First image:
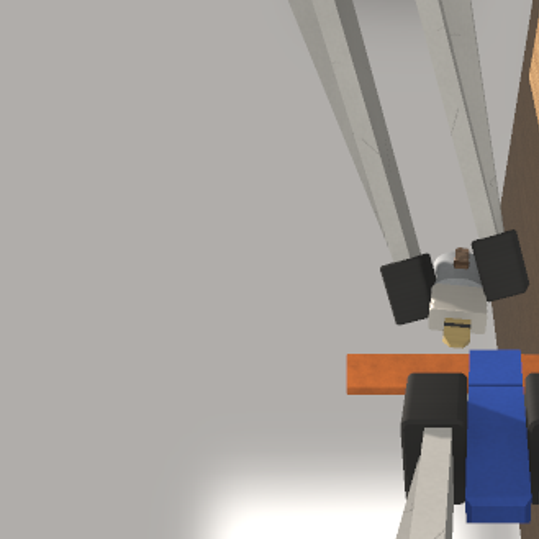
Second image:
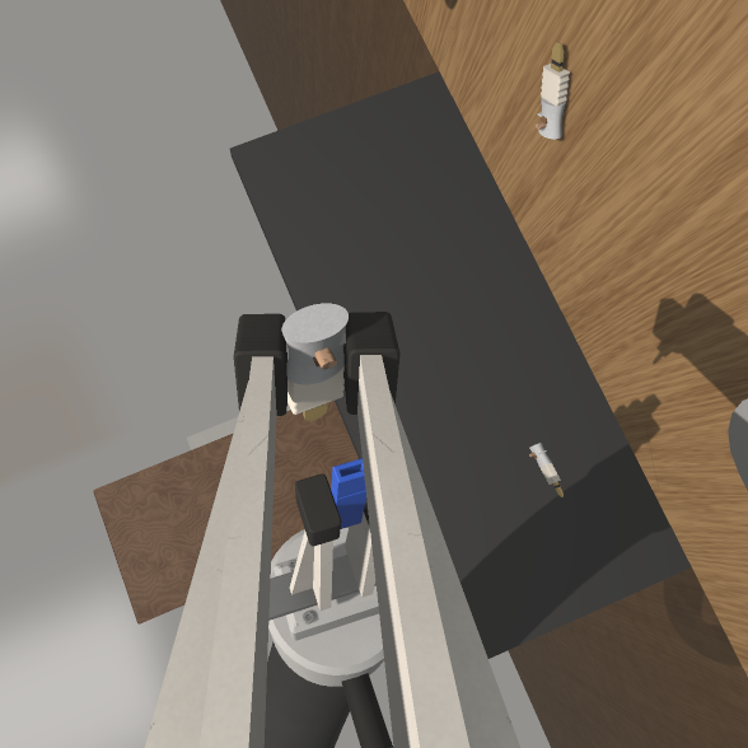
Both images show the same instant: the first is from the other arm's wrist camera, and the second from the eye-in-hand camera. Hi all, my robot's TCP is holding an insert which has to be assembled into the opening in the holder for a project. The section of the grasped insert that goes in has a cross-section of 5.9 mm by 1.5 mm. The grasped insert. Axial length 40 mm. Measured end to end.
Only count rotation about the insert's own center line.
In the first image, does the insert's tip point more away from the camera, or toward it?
toward
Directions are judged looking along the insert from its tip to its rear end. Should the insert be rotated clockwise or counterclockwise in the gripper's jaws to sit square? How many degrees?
counterclockwise, 22°
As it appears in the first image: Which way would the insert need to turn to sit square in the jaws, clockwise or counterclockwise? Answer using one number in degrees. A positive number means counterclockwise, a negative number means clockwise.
+22
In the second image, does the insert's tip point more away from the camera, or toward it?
away
